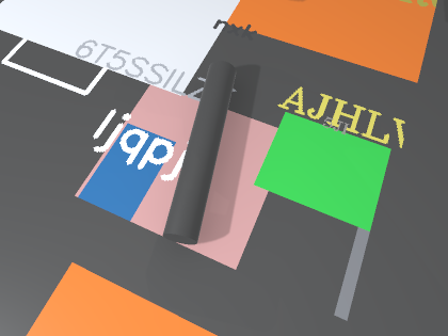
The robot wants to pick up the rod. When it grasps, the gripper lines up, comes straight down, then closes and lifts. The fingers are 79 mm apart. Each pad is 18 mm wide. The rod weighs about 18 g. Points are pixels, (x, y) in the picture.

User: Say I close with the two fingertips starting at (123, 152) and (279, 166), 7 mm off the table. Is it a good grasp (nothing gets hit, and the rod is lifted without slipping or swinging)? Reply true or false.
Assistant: true
